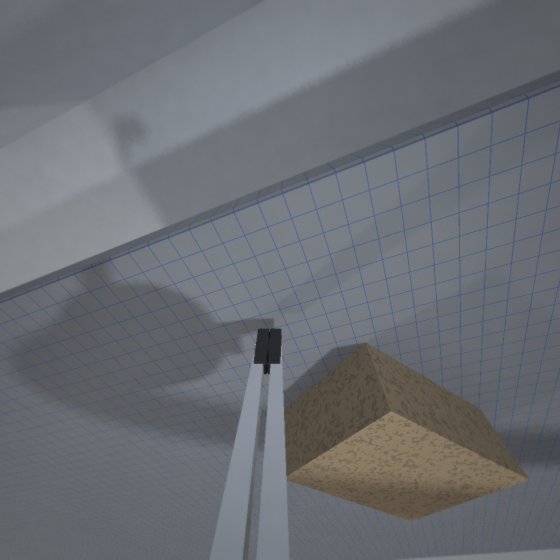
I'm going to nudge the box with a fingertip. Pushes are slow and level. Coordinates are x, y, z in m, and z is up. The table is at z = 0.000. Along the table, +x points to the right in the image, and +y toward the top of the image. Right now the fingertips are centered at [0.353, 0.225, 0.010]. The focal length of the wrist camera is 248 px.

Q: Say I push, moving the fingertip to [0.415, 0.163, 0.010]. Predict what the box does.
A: It slides along with almost no turn.

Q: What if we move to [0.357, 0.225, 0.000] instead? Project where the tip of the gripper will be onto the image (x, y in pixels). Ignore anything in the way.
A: [277, 323]

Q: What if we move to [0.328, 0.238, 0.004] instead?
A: [229, 309]
